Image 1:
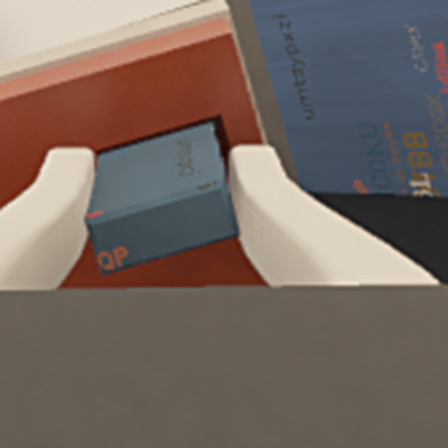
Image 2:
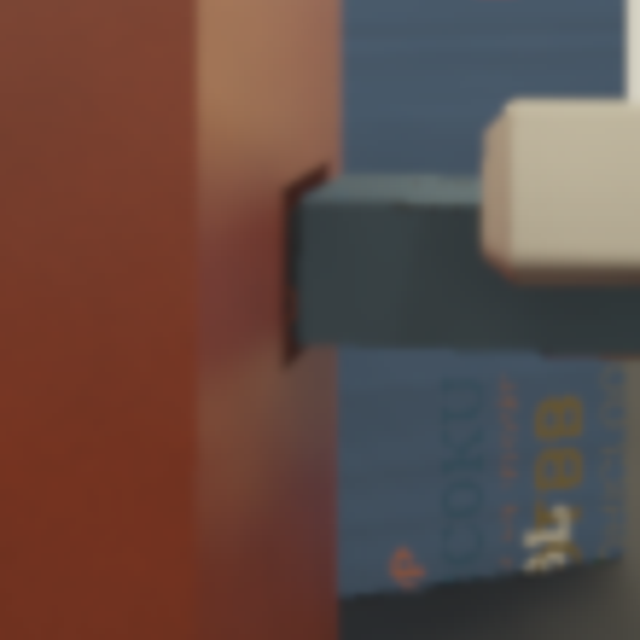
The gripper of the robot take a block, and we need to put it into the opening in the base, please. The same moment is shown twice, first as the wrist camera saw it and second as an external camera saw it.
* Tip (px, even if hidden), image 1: (162, 161)
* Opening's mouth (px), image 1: (167, 161)
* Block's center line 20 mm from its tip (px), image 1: (162, 195)
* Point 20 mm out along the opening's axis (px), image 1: (168, 195)
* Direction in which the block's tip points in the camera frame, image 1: [-0.03, -0.20, 0.98]
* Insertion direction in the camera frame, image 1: [-0.03, -0.19, 0.98]
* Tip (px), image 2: (308, 255)
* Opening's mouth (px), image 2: (307, 261)
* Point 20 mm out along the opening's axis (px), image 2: (591, 267)
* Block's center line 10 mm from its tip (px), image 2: (450, 259)
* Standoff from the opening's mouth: 0.2 mm
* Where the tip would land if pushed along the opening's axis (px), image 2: (305, 255)
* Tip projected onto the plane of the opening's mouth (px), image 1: (162, 160)

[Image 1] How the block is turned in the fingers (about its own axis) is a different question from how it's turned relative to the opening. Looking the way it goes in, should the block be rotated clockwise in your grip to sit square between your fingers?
Yes

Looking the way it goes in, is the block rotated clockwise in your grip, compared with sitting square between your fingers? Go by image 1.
No

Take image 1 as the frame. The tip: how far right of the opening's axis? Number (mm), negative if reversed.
-1.0

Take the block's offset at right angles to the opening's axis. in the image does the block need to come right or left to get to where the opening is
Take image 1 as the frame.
right
